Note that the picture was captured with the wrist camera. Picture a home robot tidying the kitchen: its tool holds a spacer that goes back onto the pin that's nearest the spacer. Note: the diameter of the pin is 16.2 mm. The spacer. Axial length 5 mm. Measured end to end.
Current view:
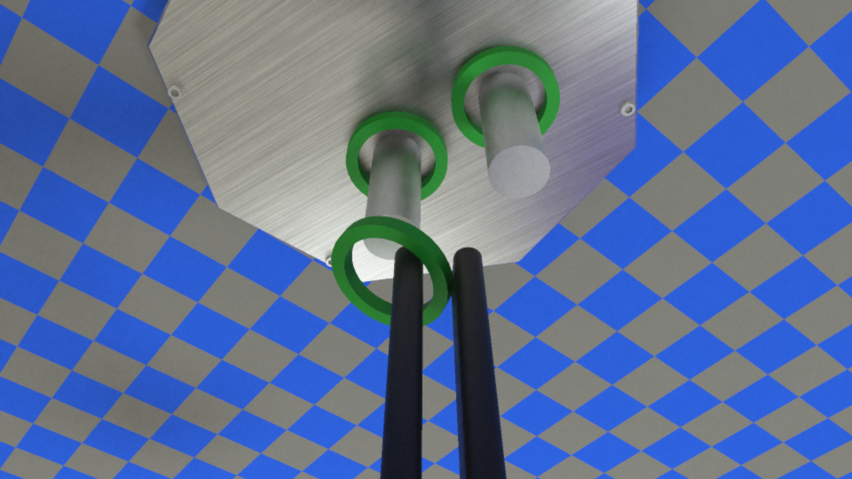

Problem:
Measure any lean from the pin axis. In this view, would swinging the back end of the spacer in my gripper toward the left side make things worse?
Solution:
Yes
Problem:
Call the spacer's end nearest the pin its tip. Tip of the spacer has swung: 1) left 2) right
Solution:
2
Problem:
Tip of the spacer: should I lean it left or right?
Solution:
Left.
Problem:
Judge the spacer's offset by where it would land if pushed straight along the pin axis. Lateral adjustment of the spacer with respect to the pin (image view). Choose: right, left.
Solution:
Left
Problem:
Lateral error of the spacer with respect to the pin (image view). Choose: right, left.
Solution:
Right
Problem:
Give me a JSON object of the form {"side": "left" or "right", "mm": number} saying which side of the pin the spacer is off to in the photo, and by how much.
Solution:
{"side": "right", "mm": 1.5}
